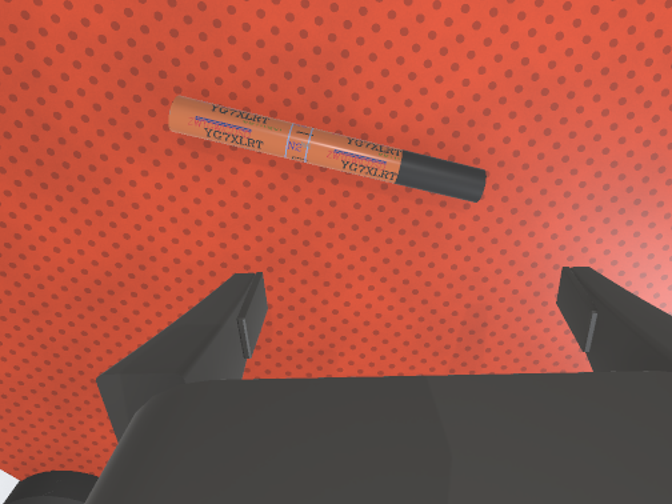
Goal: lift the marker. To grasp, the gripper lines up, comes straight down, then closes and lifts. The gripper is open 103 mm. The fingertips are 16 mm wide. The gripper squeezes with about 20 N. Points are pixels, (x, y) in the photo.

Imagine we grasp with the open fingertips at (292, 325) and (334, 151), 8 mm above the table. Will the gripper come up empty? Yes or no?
Yes
